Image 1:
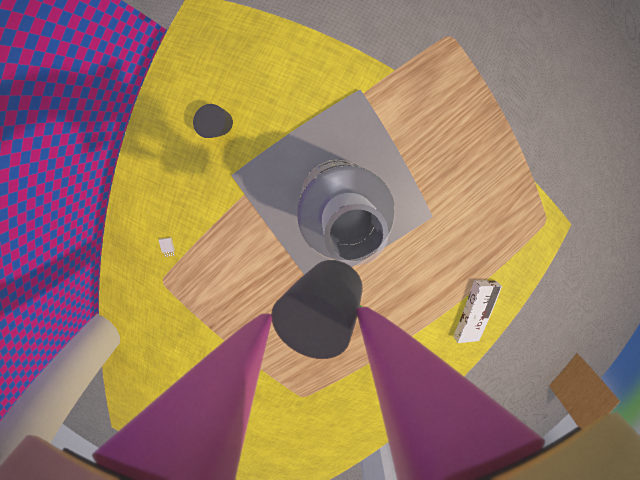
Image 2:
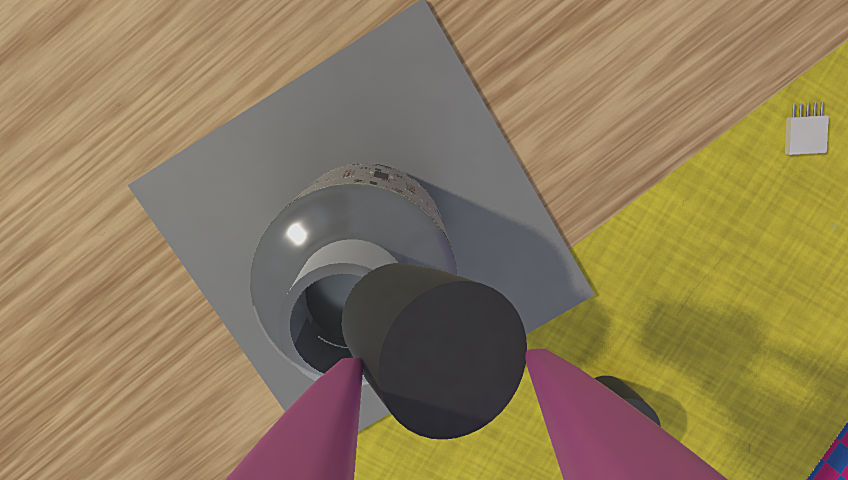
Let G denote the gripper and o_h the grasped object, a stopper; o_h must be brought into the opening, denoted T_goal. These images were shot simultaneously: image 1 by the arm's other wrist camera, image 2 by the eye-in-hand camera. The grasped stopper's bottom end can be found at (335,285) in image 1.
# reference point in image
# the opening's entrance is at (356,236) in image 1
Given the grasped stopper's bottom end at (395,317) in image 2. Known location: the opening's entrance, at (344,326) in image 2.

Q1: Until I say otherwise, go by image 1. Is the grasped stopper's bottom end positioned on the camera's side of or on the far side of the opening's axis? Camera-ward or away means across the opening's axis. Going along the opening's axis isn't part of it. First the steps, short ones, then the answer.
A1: Image 1: leading end at (335,285), opening at (356,236)
Image 2: leading end at (395,317), opening at (344,326)
Let g be the gap along the axis, d the offset away from image 1's camera, and s the offset to the right in image 1
s ≈ -19.6 mm
In image 1 it looks 18.4 mm out along the axis: 0.37 g + 0.92 d + 0.15 s = 18.4
In image 2 it looks -5.4 mm out along the axis: 0.32 g - 0.82 d + 0.48 s = -5.4
Solving: g = 35.4 mm, d = 8.9 mm
Answer: Far side

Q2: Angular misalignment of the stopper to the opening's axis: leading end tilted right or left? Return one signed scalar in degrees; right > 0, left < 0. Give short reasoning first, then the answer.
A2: Leading end at (335,285)
30 mm back along its center line: (314,319)
If it were straight, that would be at (340,319)
The difference has a component of 24.9 px left
At about 2.33 px/mm, that's 24.9 / 2.33 = 10.7 mm
Its tail end leans asin(10.7 / 30) = 21° that way, so its leading end points right
Answer: 21
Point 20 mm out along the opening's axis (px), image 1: (362,247)
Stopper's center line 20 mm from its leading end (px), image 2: (425,339)
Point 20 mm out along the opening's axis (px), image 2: (338,348)
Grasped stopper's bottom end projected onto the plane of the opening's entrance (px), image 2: (396,283)
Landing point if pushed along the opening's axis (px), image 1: (330,257)

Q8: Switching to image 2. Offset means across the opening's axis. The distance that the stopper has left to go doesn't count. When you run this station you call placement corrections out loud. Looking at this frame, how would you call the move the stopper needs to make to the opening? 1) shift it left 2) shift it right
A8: 1

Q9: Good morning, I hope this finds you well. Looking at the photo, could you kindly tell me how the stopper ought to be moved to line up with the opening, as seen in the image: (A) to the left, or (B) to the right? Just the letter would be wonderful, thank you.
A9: A

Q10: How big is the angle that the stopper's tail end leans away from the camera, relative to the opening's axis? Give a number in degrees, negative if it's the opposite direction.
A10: -5

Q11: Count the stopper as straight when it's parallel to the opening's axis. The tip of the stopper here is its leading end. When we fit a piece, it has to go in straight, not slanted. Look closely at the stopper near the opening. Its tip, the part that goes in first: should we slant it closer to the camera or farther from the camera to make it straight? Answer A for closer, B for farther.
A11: A

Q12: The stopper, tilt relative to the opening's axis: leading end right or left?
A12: Left
